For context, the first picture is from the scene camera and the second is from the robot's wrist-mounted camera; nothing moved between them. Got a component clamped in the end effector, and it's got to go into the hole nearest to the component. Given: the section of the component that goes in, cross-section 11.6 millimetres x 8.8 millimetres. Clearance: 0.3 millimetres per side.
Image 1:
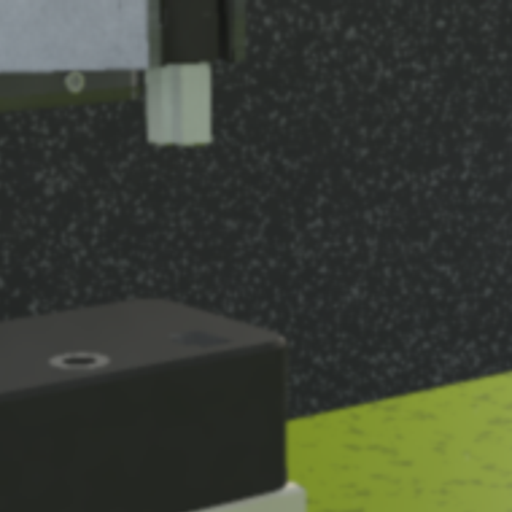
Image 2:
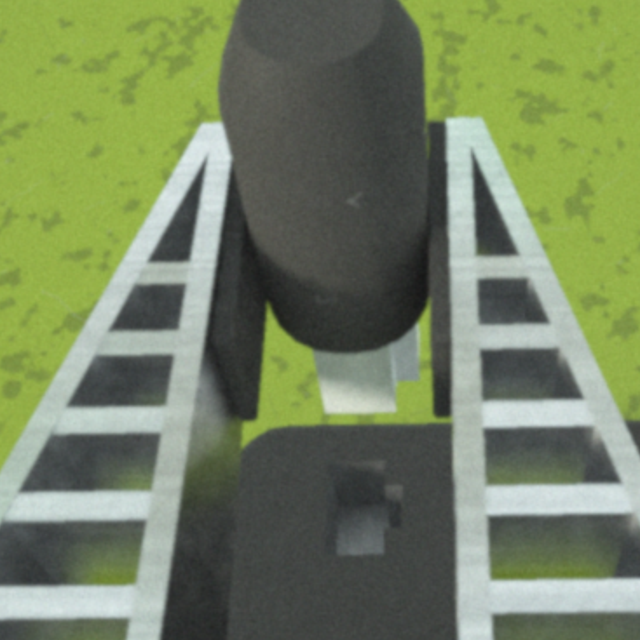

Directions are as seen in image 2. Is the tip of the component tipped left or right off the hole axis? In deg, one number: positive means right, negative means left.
0
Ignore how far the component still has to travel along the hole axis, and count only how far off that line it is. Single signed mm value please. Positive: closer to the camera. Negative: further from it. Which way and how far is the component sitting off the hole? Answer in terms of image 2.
1.4
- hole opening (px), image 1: (201, 338)
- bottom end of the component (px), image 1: (179, 141)
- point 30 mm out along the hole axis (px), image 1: (197, 187)
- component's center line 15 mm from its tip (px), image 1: (177, 60)
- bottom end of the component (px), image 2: (362, 359)
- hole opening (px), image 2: (355, 506)
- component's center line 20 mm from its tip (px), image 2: (346, 242)
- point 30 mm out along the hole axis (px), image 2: (333, 397)
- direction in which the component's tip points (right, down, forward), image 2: [0.03, 0.58, 0.81]
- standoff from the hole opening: 39.2 mm
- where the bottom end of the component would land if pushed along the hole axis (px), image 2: (383, 511)
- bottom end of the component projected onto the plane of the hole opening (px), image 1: (184, 340)
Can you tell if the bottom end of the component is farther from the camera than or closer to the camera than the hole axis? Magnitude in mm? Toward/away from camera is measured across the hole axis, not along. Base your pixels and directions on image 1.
1.5 mm closer
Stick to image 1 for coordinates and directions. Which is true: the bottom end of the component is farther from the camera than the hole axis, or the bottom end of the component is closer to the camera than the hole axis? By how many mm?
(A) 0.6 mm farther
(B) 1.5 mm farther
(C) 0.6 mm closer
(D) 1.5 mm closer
D
